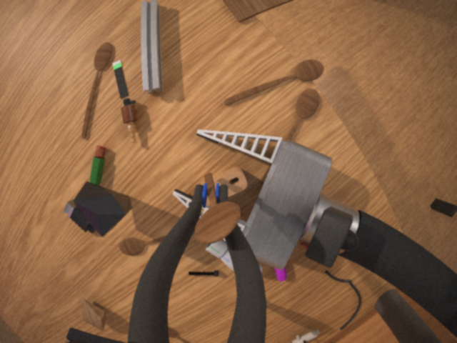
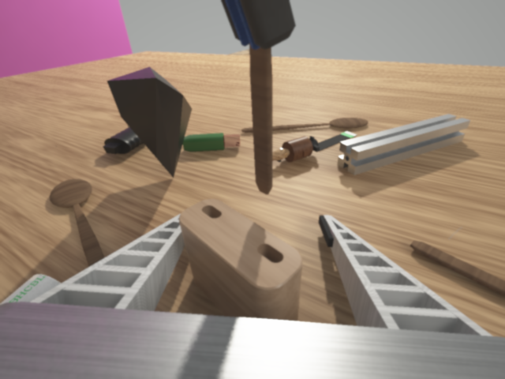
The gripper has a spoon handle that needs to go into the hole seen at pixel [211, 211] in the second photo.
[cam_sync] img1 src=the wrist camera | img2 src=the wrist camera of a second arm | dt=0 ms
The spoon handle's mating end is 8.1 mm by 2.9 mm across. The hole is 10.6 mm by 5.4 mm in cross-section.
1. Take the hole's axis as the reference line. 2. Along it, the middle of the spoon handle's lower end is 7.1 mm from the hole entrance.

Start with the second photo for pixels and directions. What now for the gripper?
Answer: Tilt the spoon handle's rear end 8 degrees away from the viewer, pivoting on its leading end. Turn it 5 degrees clockwise, as seen from its rear end. Move the spoon handle 23 mm to the left and 1 mm toward the viewer. Then push it straight in.

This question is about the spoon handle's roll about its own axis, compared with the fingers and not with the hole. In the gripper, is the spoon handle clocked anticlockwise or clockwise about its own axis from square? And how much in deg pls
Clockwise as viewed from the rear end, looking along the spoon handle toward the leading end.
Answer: 30 degrees anticlockwise
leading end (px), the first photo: x=207, y=174
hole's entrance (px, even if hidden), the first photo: x=204, y=194
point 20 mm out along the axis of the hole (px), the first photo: x=202, y=199
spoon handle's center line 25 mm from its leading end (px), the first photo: x=208, y=180
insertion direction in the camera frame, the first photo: [0.00, -0.15, 0.99]
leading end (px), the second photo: x=264, y=191
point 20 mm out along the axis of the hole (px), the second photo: x=205, y=171
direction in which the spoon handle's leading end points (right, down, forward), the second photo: [0.05, 0.75, 0.66]
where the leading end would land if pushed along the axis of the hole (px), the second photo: x=264, y=205
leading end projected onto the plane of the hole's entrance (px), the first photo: x=208, y=173

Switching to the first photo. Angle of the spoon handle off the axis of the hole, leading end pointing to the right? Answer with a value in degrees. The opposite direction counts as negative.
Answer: -7
